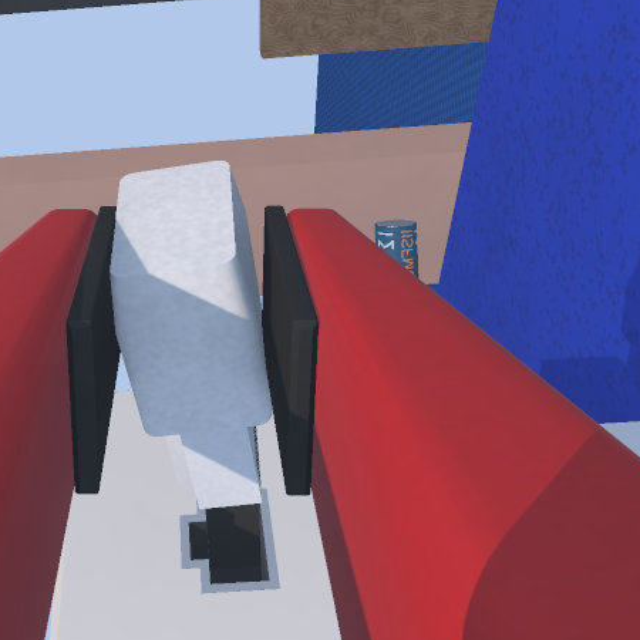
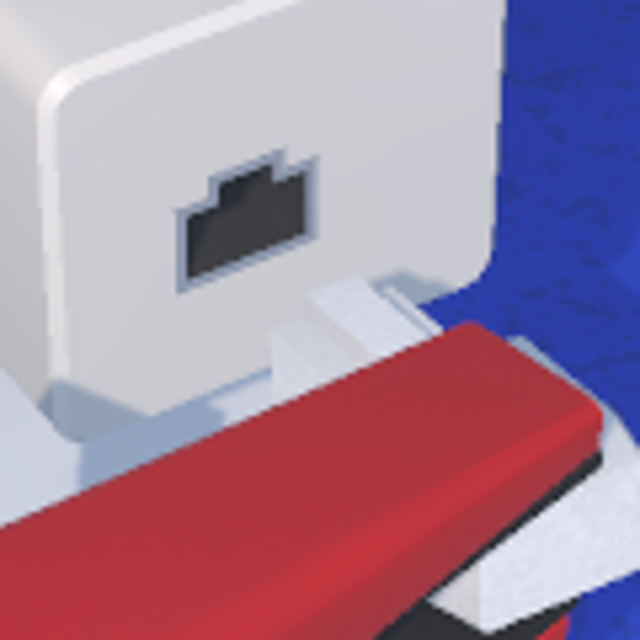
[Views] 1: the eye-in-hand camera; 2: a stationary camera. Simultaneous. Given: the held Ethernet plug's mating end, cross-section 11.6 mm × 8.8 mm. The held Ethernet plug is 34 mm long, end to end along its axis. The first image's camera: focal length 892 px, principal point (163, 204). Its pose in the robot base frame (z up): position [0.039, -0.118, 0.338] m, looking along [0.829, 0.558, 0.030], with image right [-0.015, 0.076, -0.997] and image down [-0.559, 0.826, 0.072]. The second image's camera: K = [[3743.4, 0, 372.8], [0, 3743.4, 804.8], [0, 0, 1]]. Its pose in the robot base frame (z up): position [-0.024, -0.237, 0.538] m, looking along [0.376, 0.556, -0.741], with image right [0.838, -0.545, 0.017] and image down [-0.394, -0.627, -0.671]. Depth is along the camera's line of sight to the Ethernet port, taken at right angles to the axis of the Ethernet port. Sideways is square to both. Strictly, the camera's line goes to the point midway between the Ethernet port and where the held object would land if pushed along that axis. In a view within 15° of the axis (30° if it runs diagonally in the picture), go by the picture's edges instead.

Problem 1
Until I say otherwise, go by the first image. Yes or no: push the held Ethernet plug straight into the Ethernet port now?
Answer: No. Swing the held Ethernet plug's tail end 6.4 deg right, pivoting on its tip. Twist it 2.3 deg counterclockwise, as seen from its tail end. Shift the held Ethernet plug 2.2 mm farther from the camera. Then guide it straight in.
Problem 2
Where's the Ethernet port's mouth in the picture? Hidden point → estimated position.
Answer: (235, 538)
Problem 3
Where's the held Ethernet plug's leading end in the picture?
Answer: (229, 462)
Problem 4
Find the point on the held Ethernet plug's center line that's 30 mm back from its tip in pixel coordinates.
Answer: (180, 247)
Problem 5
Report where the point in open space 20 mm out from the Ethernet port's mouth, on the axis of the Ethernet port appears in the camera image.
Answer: (230, 425)
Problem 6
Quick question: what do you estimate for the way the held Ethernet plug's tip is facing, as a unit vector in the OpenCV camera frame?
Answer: [0.19, 0.81, 0.55]
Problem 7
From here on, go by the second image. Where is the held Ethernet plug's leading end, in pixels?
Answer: (329, 339)
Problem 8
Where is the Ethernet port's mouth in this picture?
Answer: (246, 225)
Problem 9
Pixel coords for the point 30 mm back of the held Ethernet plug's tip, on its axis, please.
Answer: (537, 521)
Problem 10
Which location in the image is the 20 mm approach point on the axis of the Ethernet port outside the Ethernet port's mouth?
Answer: (375, 357)
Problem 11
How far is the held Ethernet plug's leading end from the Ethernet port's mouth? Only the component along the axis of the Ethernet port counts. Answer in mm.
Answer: 16.5 mm
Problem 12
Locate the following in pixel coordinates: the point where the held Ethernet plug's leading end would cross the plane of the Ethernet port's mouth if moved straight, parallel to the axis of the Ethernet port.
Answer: (224, 230)
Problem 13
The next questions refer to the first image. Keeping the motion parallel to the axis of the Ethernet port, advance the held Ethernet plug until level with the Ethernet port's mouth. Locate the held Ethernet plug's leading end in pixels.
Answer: (233, 554)
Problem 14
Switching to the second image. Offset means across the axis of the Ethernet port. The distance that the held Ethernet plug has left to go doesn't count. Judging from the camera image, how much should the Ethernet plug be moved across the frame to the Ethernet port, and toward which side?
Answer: 1.6 mm toward the right
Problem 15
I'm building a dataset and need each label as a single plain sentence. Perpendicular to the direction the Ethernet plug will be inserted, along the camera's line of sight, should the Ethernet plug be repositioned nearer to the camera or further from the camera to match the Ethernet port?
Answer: It should be repositioned further from the camera.
